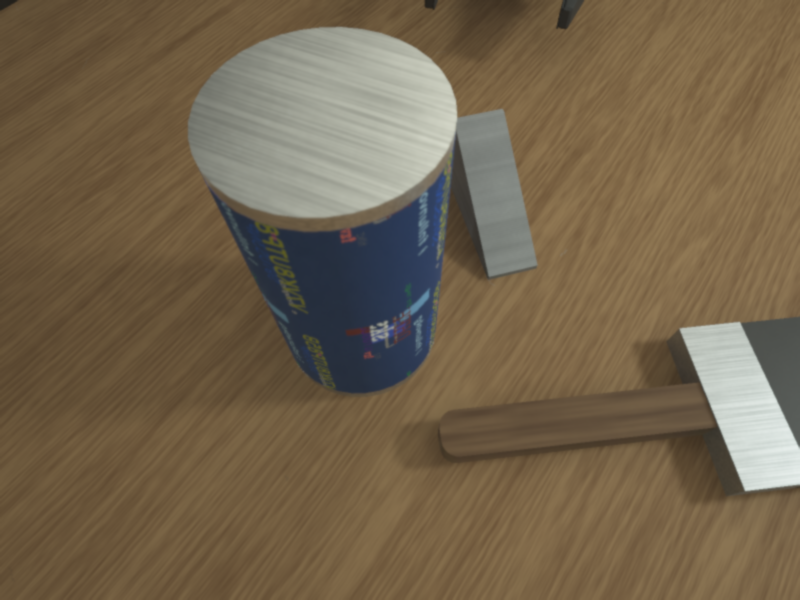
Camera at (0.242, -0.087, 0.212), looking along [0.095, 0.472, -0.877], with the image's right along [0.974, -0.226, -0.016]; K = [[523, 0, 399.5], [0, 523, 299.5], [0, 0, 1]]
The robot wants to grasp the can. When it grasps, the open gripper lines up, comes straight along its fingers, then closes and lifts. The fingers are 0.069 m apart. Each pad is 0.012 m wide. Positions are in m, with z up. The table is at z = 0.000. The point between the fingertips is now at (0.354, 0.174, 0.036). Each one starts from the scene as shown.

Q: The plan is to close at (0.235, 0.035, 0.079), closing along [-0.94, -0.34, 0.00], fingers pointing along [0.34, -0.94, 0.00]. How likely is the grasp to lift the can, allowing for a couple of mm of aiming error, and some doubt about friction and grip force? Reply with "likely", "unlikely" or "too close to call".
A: unlikely

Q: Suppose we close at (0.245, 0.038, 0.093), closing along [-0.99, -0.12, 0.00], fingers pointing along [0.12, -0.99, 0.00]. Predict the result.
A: It slips out as the fingers close.
